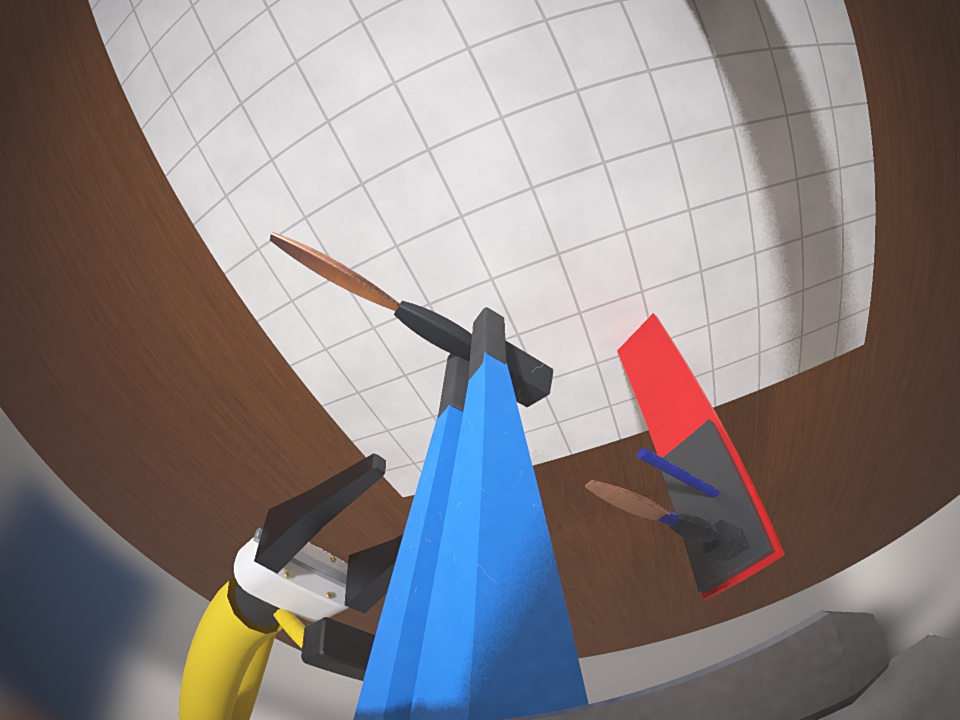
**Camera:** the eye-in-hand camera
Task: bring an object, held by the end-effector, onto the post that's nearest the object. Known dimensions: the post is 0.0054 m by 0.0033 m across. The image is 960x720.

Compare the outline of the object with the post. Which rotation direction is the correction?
Counterclockwise
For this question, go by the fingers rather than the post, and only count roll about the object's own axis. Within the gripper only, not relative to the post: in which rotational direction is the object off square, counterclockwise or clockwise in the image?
Clockwise
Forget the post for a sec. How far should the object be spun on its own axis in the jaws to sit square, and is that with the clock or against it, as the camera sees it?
21 degrees against the clock
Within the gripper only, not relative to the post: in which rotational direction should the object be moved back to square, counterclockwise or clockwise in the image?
Counterclockwise
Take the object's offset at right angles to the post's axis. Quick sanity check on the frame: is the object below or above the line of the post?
Above
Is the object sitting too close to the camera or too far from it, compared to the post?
Too close
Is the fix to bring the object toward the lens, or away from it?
Away from the lens, 2.8 mm.
